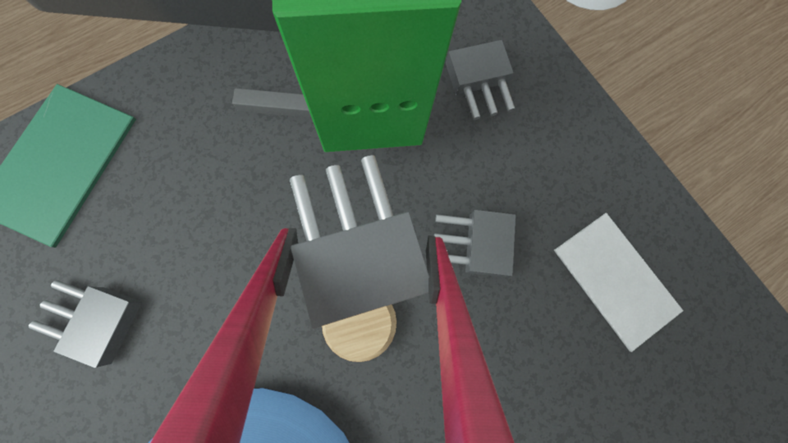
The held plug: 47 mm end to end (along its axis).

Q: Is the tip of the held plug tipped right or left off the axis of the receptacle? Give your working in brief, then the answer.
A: Tip at [332, 168]
30 mm back along its center line: [358, 255]
If it were straight, that would be at [339, 259]
The difference has a component of 19.3 px right
At about 3.2 px/mm, that's 19.3 / 3.2 = 6.0 mm
Its rear end leans asin(6.0 / 30) = 12° that way, so its tip points left
Answer: left
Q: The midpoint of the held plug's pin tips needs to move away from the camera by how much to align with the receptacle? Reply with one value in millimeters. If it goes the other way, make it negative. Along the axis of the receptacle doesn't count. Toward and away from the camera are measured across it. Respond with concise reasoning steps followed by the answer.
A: Tip at [332, 168], receptacle at [379, 107]
Gap along the axis ≈ 35.1 mm
Pushed straight in, it lands at [326, 71]
Its miss has a component of 38.9 px closer to the camera
Scale that way ≈ 1.37 px/mm
Offset = 38.9 / 1.37 = 28.4 mm
Answer: 28.4
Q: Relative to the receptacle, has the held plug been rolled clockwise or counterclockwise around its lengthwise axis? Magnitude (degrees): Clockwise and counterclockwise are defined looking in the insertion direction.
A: 1° clockwise
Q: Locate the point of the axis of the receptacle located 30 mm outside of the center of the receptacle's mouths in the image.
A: [385, 175]
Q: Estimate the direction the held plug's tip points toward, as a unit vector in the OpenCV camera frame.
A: [-0.29, -0.94, 0.15]
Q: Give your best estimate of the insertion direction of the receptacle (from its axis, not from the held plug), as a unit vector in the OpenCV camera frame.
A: [-0.10, -0.98, 0.19]
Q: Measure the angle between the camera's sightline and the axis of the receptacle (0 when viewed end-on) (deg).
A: 63
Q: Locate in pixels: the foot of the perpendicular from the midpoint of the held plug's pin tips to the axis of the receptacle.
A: [386, 188]
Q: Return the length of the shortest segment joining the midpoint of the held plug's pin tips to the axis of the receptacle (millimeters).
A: 34.0
